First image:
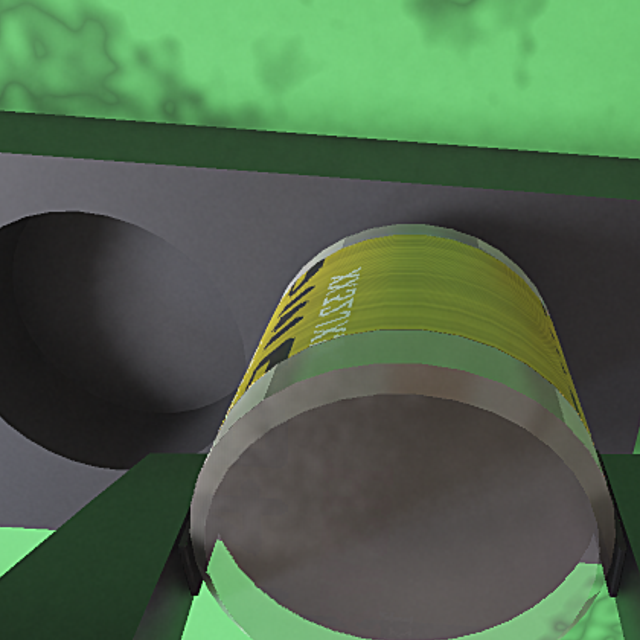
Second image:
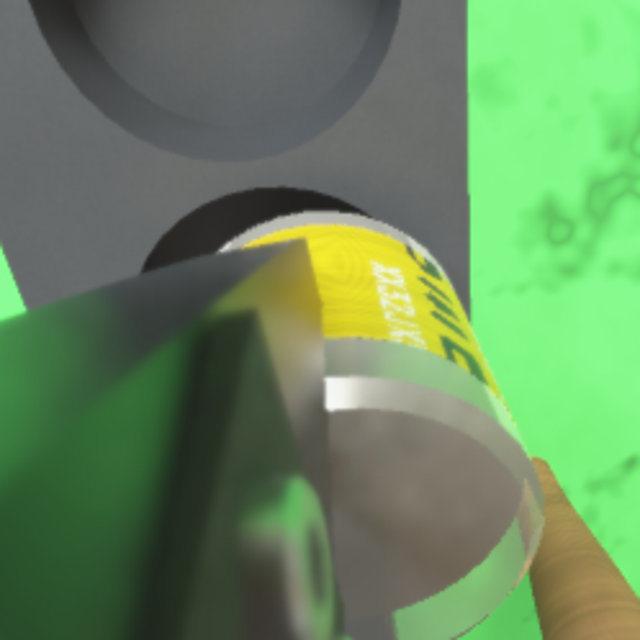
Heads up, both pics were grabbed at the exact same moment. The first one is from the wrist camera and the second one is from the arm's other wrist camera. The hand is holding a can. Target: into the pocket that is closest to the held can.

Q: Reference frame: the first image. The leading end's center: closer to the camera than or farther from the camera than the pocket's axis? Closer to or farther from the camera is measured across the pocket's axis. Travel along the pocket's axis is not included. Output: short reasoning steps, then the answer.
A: The first image: leading end at (412, 356), pocket at (414, 374)
The second image: leading end at (321, 338), pocket at (280, 327)
Let g be the gap along the axis, d the offset away from the first image's camera, and s the offset to the right in the first image
s ≈ -0.4 mm
In the first image it looks -2.7 mm out along the axis: 0.48 g + 0.88 d = -2.7
In the second image it looks 6.3 mm across the axis (right is positive): -0.99 d + 0.16 s = 6.3
Solving: g = 6.2 mm, d = -6.4 mm
Answer: Closer
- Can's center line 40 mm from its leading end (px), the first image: (403, 531)
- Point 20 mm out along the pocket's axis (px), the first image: (410, 442)
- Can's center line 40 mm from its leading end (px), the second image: (341, 527)
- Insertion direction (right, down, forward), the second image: [-0.08, -0.54, 0.84]
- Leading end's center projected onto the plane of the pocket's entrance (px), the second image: (319, 319)
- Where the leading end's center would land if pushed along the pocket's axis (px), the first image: (413, 339)
